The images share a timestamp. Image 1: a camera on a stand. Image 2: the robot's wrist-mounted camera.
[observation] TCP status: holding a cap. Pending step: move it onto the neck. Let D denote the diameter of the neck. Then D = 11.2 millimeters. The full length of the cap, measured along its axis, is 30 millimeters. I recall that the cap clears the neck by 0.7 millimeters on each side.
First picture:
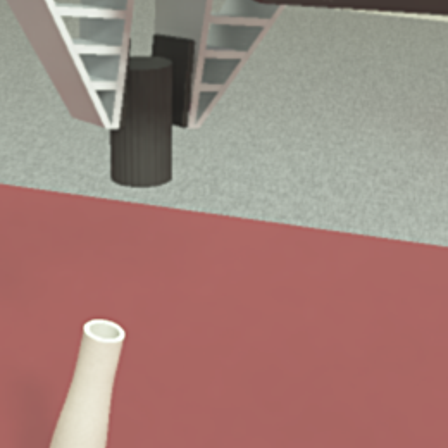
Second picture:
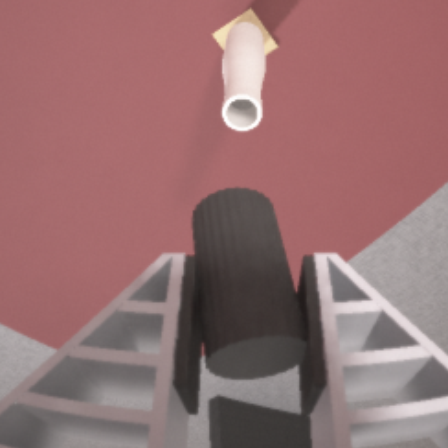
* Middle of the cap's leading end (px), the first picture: (141, 178)
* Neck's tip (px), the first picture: (104, 330)
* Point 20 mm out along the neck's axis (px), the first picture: (118, 267)
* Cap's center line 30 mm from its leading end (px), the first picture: (140, 64)
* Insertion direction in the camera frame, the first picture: [-0.20, 0.88, 0.43]
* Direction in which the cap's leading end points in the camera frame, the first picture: [0.01, 0.93, 0.36]
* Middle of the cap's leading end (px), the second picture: (233, 216)
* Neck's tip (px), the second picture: (242, 113)
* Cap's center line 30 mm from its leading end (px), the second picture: (258, 357)
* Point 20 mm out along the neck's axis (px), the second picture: (240, 148)
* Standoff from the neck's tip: 47 mm
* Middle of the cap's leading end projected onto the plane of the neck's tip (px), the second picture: (238, 114)
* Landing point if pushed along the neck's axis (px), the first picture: (107, 329)

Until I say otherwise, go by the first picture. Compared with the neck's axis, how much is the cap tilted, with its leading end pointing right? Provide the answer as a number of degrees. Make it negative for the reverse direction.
13

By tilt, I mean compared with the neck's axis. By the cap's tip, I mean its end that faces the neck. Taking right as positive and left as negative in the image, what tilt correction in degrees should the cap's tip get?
-13°

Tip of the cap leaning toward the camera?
Yes

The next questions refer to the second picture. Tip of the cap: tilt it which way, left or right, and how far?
9° to the right

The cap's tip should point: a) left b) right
b
